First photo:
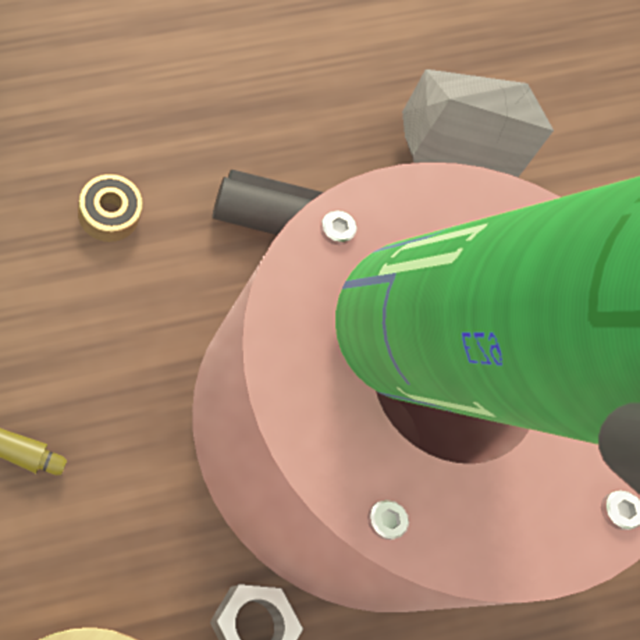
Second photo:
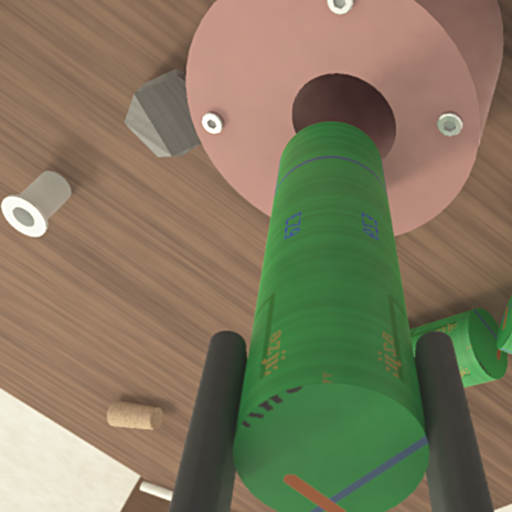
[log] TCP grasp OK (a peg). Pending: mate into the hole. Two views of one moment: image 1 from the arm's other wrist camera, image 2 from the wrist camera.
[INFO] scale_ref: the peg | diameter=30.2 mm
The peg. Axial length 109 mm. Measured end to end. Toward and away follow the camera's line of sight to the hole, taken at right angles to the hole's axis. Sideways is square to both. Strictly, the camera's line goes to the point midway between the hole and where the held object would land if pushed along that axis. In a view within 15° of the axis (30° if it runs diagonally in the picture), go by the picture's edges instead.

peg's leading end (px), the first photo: [417, 320]
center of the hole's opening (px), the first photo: [455, 382]
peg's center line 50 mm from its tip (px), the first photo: [571, 317]
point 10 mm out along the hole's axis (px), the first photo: [481, 366]
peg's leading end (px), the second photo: [330, 171]
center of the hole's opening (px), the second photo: [342, 124]
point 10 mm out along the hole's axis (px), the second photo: [332, 142]
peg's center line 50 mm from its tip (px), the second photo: [330, 260]
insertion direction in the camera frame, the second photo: [0.32, -0.64, 0.70]
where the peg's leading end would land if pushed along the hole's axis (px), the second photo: [336, 161]
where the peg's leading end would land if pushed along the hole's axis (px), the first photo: [405, 330]
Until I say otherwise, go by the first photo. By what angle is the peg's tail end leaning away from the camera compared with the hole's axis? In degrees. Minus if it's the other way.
-14
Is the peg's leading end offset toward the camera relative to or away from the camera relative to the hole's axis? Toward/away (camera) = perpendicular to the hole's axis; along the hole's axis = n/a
toward
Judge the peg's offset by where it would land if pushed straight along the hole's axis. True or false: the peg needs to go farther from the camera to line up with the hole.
True
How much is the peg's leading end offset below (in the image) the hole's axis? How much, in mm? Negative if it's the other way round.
-13.0
